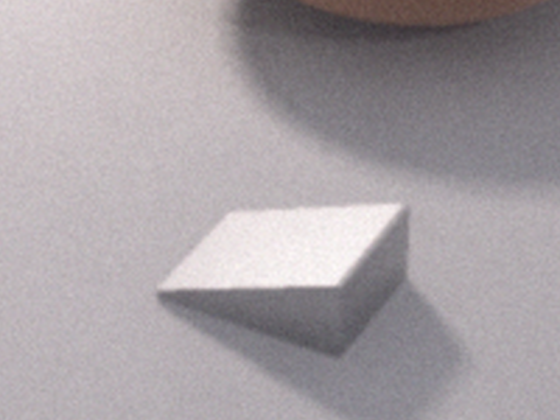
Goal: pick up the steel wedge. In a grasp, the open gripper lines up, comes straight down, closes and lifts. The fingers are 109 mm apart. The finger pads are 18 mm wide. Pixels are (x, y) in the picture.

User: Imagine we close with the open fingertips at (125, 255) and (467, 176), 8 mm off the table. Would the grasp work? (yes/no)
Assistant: no
